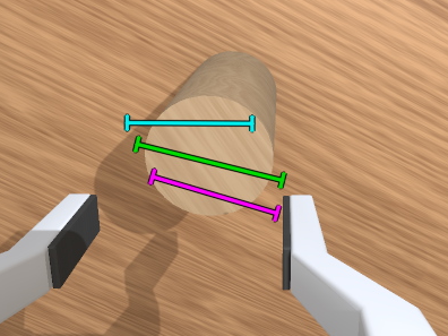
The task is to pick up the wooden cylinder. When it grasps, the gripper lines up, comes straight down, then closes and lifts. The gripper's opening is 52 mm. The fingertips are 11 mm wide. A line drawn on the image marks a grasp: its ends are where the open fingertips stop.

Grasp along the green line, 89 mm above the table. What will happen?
The fingers miss it, and close on air.
